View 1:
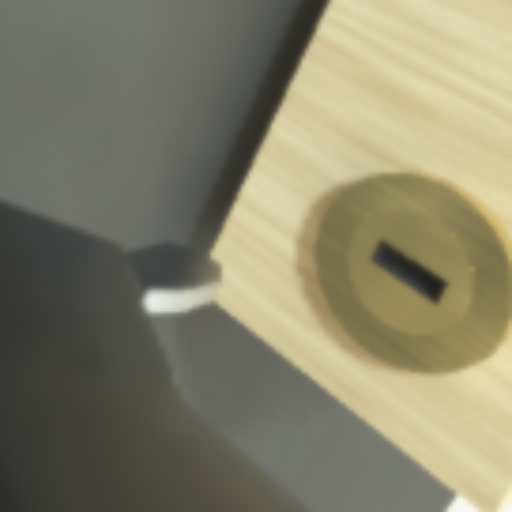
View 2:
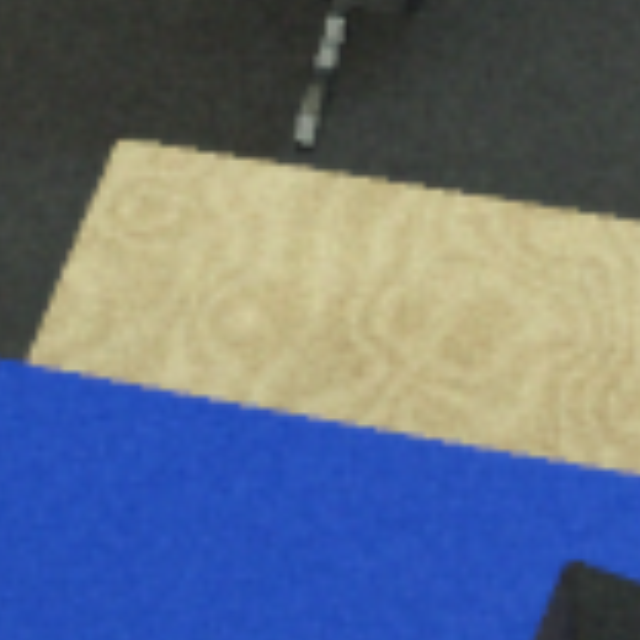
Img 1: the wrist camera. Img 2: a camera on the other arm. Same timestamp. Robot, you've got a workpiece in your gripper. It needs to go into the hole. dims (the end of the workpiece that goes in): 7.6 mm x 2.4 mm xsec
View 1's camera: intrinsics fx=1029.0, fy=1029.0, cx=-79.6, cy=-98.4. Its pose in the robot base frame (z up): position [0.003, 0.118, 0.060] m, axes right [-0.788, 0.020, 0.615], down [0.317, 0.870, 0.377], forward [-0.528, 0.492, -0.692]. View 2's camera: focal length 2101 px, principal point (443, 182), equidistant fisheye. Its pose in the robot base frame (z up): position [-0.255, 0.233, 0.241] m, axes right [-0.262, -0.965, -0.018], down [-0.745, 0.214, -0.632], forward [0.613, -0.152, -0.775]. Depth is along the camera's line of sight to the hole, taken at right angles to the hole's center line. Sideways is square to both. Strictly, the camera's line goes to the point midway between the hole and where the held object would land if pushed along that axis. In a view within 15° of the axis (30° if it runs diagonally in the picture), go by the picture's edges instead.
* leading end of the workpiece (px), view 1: (208, 267)
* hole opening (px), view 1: (408, 271)
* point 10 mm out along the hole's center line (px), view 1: (372, 282)
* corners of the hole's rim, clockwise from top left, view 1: (380, 238), (449, 282), (437, 305), (369, 260)
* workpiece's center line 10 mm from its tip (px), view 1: (154, 284)
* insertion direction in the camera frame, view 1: [0.71, 0.12, 0.70]
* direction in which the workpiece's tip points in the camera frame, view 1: [0.72, 0.08, 0.68]
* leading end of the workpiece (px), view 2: (304, 147)
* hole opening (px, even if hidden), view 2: (284, 230)
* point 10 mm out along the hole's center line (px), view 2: (304, 172)
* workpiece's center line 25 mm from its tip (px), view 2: (340, 20)
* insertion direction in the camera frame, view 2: [-0.22, 0.76, -0.61]
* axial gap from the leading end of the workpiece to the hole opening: 23 mm
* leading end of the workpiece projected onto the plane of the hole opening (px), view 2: (259, 276)
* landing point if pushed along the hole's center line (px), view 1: (306, 244)
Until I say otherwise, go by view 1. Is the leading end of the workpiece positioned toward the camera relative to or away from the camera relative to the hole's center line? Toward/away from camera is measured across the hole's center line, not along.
away
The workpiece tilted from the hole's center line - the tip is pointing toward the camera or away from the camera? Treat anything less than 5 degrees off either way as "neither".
neither
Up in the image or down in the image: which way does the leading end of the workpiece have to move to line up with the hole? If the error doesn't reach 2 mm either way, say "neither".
down
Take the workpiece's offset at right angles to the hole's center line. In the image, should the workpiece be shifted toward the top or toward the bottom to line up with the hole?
Toward the bottom
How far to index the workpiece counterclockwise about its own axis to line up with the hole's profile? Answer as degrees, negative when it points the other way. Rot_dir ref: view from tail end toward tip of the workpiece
-2
